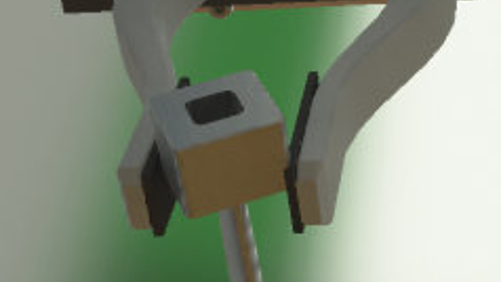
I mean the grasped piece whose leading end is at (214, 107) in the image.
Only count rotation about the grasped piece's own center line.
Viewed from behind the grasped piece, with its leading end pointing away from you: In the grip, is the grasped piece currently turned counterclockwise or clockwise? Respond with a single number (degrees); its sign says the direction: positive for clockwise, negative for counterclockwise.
27
